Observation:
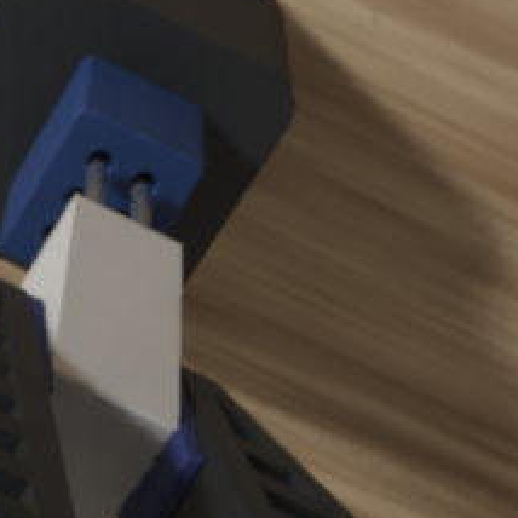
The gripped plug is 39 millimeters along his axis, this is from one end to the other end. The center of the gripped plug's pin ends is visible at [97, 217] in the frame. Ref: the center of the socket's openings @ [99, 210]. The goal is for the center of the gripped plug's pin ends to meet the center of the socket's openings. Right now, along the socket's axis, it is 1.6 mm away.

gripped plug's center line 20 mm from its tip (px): [84, 333]
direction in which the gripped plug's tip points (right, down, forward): [0.13, -0.40, 0.91]
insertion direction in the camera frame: [0.13, -0.39, 0.91]
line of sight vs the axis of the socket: 31°
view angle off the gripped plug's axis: 32°
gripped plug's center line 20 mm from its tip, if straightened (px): [84, 332]
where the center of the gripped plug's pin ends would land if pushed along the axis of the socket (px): [97, 209]
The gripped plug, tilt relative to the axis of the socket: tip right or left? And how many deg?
0°
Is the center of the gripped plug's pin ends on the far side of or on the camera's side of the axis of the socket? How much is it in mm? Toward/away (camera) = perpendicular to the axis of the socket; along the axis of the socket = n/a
0.1 mm to the camera's side
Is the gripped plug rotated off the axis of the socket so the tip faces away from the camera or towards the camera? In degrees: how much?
0°
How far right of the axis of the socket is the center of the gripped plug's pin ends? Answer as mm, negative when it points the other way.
-0.2
